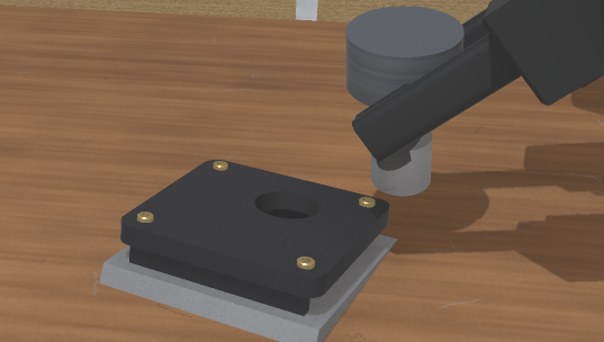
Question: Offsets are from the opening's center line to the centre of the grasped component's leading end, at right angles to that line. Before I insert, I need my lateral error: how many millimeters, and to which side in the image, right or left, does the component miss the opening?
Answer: 27.6 mm, right
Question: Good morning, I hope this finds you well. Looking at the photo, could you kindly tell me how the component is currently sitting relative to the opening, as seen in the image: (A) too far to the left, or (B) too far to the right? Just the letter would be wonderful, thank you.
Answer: B
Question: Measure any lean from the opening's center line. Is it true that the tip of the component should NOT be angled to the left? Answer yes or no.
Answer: no
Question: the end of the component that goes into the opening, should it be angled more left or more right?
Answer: left
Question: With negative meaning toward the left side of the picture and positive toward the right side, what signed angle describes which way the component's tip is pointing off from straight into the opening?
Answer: +5°
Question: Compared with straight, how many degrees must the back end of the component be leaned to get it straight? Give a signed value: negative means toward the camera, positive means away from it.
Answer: +12°
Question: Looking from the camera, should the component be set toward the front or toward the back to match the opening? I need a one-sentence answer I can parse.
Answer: It should be set toward the front.
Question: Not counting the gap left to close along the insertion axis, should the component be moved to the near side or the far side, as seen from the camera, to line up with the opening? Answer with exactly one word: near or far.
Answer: near
